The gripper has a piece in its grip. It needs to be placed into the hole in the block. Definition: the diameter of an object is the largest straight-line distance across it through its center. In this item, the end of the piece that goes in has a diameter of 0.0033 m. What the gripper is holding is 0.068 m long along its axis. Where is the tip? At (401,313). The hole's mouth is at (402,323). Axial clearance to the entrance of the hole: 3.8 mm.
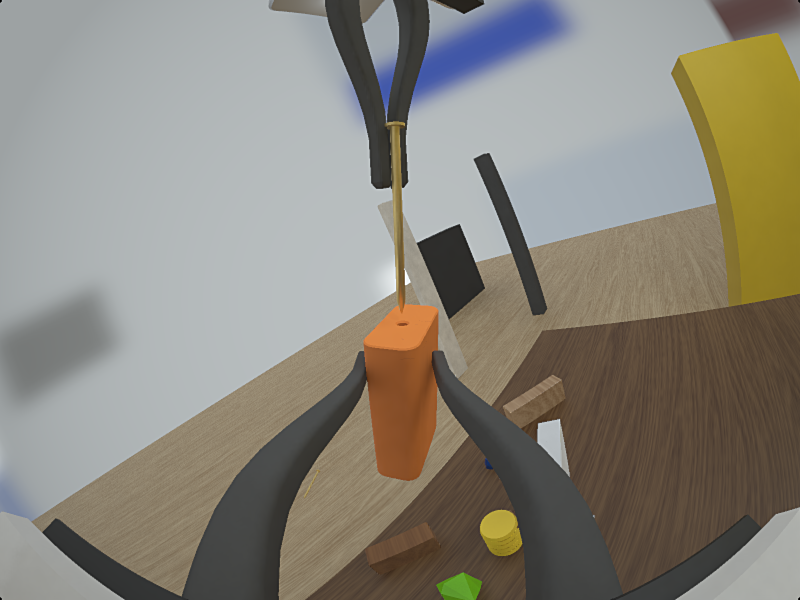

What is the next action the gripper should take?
It's lined up and straight, so slide it straight in.
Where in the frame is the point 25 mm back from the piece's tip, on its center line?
(399,245)
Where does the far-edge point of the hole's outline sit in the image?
(402,321)
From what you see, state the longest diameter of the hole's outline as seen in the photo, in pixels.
11
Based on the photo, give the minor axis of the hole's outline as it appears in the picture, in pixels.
4
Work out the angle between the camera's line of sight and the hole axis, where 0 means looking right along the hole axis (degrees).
67.9
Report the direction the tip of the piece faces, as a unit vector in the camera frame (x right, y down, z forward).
[0.04, 0.95, 0.30]
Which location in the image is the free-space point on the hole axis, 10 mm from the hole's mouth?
(401,297)
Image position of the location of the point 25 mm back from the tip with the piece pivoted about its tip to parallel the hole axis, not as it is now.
(399,245)
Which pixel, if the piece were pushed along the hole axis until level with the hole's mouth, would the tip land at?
(402,323)
